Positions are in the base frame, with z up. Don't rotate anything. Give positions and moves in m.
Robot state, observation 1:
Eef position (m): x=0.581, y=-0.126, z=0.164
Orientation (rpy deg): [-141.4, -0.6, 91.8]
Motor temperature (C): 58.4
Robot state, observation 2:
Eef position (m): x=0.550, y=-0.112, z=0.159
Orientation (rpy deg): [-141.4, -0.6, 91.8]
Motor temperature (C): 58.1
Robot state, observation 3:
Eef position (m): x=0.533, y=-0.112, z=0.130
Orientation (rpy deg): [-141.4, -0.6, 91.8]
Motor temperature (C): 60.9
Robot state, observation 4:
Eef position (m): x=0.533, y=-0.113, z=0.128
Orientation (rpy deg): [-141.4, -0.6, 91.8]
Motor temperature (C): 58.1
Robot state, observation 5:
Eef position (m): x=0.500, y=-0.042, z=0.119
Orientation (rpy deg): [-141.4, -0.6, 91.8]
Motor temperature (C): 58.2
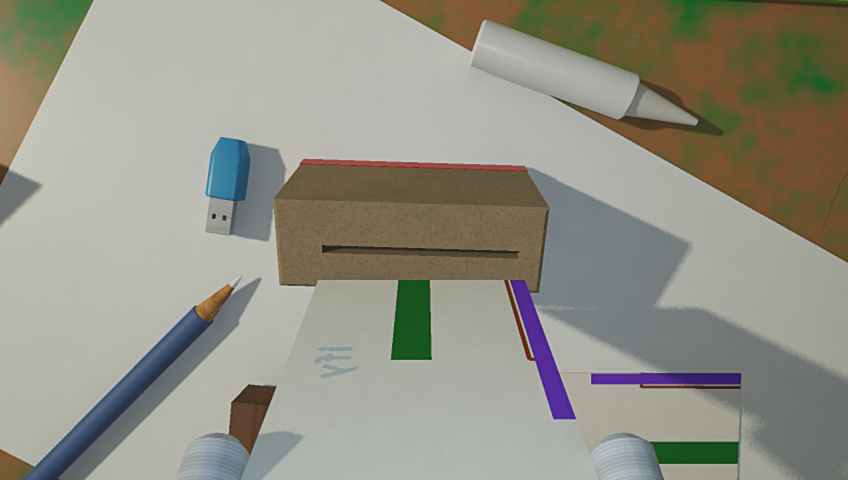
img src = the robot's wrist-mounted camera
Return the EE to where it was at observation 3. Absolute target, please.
x=0.533, y=-0.112, z=0.130
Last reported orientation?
[-141.4, -0.6, 91.8]
